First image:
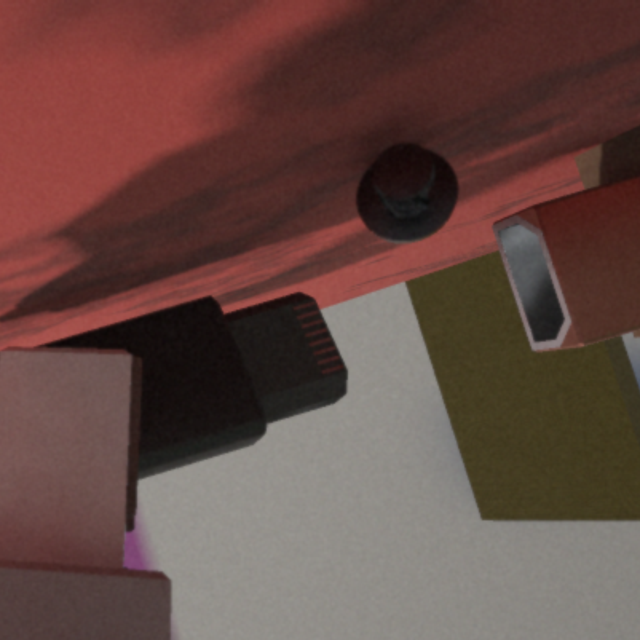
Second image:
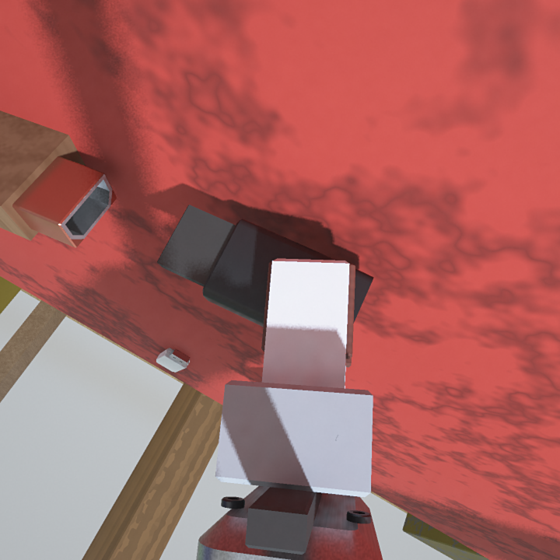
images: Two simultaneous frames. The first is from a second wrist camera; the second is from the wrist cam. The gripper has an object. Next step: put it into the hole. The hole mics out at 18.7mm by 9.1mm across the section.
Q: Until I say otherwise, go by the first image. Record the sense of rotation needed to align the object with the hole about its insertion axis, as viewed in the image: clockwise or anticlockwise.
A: clockwise

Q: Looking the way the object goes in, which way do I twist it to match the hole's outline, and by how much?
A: Clockwise, 15°

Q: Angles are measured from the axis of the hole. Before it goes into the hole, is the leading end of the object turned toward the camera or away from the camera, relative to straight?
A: away

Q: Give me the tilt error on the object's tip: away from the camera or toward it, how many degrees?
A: Away from the camera, 6°

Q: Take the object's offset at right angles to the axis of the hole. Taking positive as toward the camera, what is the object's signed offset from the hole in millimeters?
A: -3.9 mm

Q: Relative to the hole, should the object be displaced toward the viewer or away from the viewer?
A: Toward the viewer
